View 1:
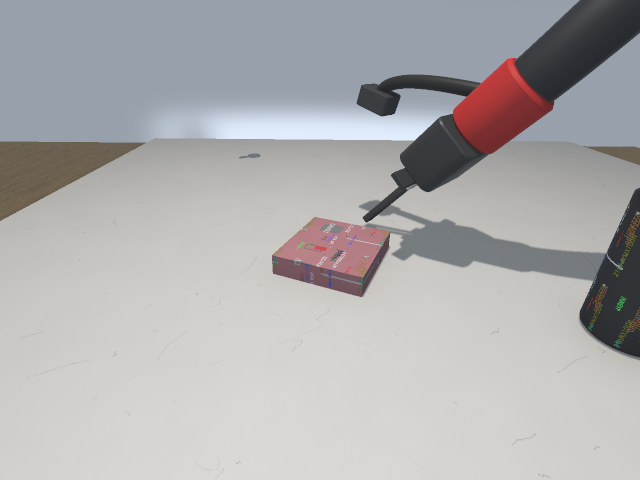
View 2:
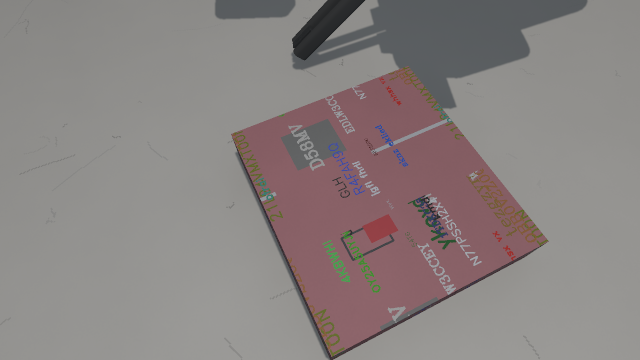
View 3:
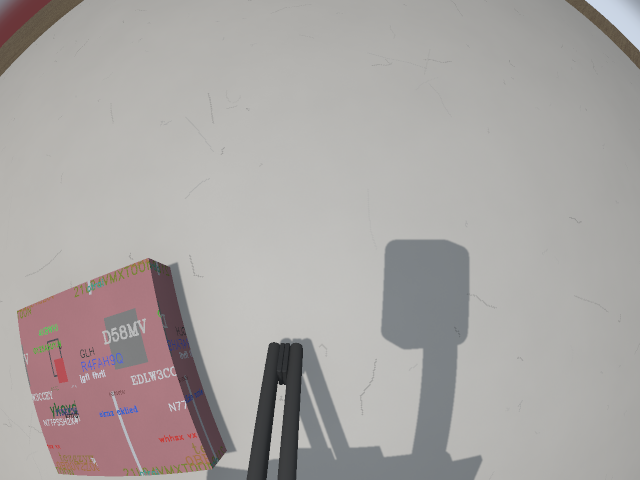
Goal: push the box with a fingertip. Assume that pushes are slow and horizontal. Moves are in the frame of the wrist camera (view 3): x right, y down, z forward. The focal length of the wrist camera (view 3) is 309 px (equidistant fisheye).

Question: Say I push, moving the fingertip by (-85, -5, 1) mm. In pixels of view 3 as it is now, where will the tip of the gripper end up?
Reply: (118, 324)

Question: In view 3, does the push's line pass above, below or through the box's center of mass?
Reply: Above it

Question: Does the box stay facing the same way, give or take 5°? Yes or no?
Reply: No

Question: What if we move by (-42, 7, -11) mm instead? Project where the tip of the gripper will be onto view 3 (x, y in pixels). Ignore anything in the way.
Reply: (185, 367)

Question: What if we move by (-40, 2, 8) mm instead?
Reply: (204, 343)
